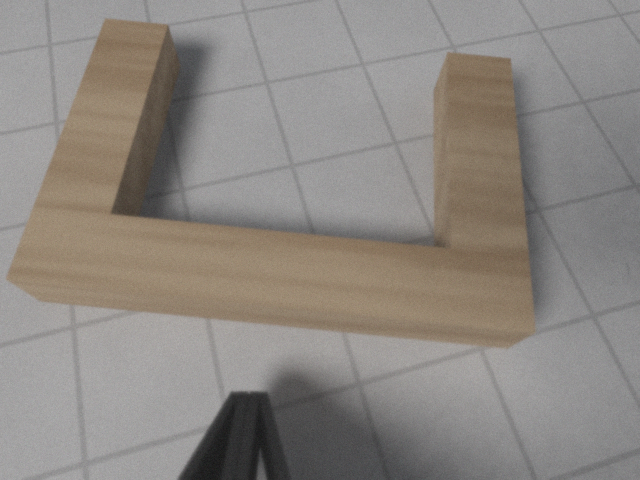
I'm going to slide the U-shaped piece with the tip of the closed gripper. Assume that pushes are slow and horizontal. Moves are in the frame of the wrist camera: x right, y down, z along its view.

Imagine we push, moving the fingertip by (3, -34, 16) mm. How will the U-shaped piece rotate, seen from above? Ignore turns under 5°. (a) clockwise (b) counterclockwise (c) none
c

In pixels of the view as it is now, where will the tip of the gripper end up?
(274, 245)

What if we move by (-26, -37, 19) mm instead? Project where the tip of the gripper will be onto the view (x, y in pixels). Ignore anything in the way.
(151, 233)

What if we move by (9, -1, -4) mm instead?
(292, 420)

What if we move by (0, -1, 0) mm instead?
(250, 409)

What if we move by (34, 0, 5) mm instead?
(414, 408)

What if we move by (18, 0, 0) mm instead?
(341, 416)
